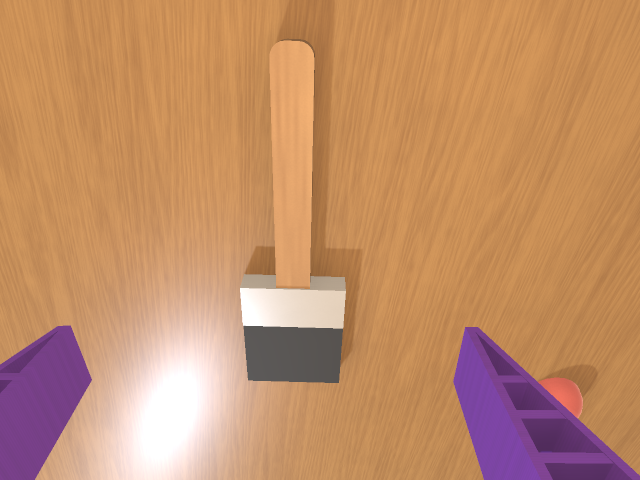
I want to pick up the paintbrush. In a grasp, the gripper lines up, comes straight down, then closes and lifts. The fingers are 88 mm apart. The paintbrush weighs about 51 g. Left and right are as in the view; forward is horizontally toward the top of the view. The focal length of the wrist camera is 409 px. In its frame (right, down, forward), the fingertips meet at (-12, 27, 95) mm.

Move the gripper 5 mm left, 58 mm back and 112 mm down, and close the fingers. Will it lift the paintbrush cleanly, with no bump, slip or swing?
Yes.

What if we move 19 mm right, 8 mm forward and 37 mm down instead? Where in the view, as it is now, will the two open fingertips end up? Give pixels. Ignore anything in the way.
(199, 245) and (491, 246)

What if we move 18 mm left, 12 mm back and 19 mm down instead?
(66, 334) and (370, 335)
